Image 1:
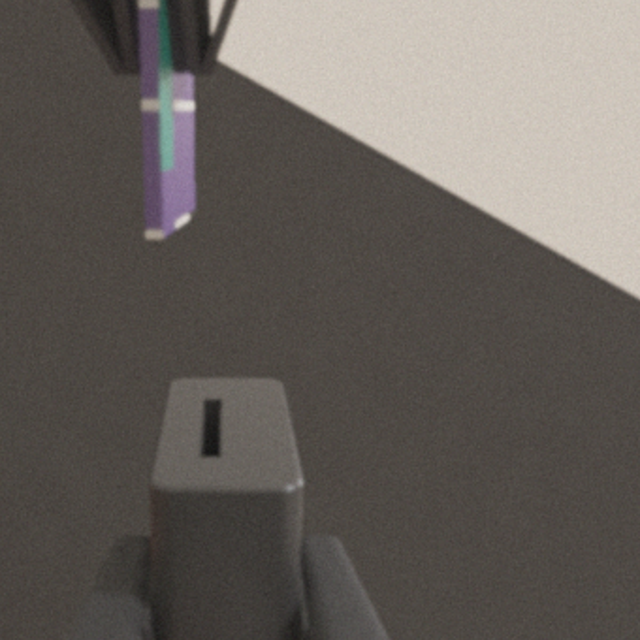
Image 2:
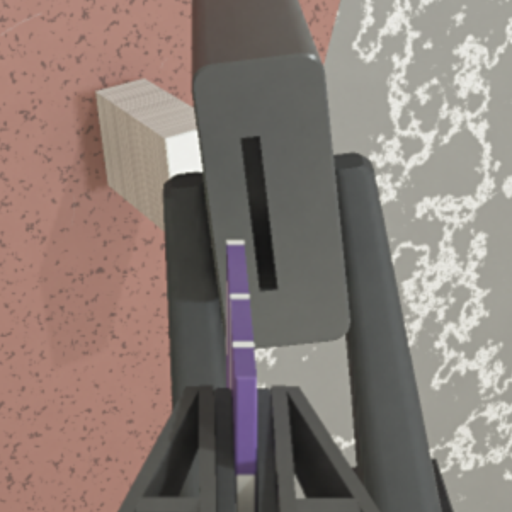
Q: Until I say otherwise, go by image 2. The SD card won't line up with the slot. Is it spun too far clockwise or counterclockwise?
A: It's spun 7° too far clockwise.

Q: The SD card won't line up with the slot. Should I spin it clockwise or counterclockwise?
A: Spin it 7° counterclockwise.

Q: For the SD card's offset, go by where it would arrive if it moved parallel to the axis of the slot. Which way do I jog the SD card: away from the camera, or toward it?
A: toward

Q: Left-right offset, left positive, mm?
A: 5 mm
